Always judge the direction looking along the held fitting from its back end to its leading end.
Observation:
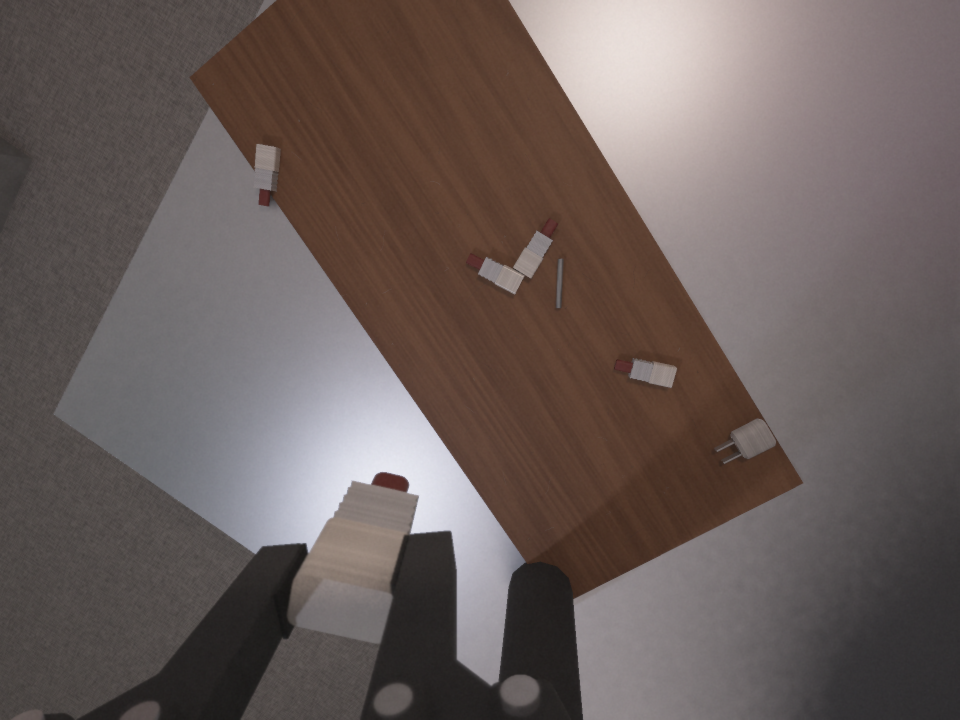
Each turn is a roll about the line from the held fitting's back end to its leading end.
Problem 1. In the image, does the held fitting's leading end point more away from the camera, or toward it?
away
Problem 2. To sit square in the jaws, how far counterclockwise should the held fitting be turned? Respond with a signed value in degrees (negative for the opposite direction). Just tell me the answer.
19
